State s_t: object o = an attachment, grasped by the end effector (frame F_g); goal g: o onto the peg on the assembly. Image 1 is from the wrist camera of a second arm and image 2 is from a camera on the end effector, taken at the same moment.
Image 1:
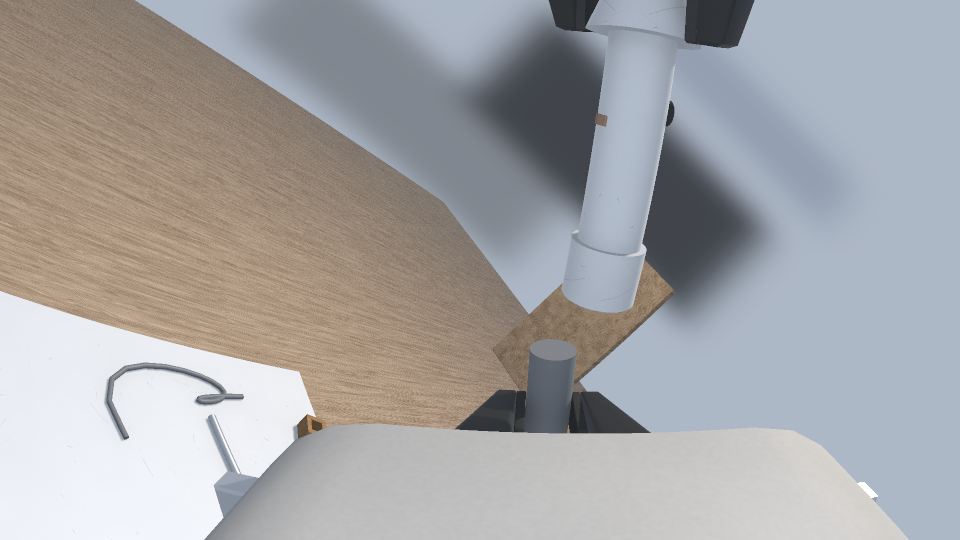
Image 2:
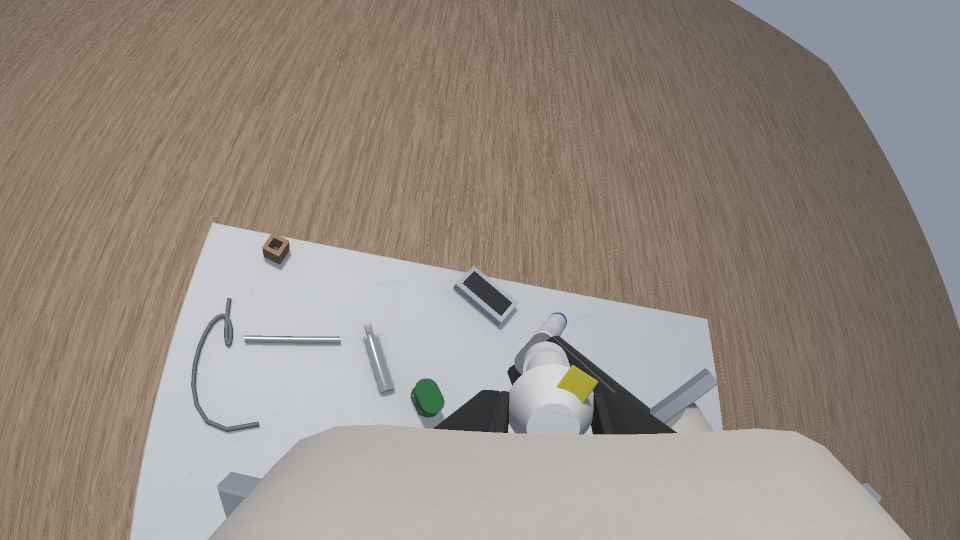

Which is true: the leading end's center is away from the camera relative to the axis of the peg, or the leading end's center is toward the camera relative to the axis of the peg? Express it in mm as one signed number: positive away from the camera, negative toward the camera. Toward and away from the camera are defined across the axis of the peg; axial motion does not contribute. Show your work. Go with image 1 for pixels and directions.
Image 1: leading end at (597, 296), peg at (553, 349)
Image 2: leading end at (545, 363), peg at (528, 362)
Let g be the gap along the axis, d the offset away from image 1's camera, and s the offset to the right in image 1
s ≈ 9.1 mm
In image 1 it looks 12.7 mm out along the axis: 0.89 g + 0.45 d - 0.02 s = 12.7
In image 2 it looks 5.5 mm across the axis (right is positive): -0.91 d + 0.41 s = 5.5
Solving: g = 15.5 mm, d = -1.9 mm
Answer: -1.9
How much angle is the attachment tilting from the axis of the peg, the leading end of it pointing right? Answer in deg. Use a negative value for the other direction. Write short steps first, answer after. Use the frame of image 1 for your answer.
Leading end at (597, 296)
50 mm back along its center line: (639, 70)
If it were straight, that would be at (612, 68)
The difference has a component of 25.8 px right
At about 4.85 px/mm, that's 25.8 / 4.85 = 5.3 mm
Its rear end leans asin(5.3 / 50) = 6° that way, so its leading end points left
Answer: -6
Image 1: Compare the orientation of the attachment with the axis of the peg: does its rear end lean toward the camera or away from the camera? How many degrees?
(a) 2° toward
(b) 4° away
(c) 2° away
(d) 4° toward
d
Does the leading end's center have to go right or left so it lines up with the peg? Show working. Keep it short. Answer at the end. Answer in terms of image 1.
Leading end at (597, 296), peg at (553, 349)
Gap along the axis ≈ 15.4 mm
Pushed straight on, it lands at (590, 356)
Its miss has a component of 37.8 px right
Scale that way ≈ 4.14 px/mm
Offset = 37.8 / 4.14 = 9.1 mm
Answer: Left
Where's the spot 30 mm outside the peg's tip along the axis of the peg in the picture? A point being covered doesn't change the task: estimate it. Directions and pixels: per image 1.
(562, 227)
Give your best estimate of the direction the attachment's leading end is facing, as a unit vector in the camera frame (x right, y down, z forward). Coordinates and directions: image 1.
[-0.10, 0.91, 0.39]
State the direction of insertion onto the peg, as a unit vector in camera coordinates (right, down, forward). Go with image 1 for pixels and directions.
[-0.02, 0.95, 0.30]
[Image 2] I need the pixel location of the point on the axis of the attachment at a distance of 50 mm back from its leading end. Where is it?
(550, 400)
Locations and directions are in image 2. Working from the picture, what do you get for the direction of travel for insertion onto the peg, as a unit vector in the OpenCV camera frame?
[0.24, -0.01, 0.97]
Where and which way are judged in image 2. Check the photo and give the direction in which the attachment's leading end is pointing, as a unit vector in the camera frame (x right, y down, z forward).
[0.11, -0.02, 0.99]
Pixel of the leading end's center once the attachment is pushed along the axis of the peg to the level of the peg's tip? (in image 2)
(549, 355)
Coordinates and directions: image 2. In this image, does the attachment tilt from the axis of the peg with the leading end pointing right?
No
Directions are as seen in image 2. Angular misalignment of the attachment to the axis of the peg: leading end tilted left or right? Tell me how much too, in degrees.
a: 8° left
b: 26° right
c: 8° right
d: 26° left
a
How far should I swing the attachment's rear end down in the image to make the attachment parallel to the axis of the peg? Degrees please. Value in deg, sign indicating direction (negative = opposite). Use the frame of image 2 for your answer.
-1
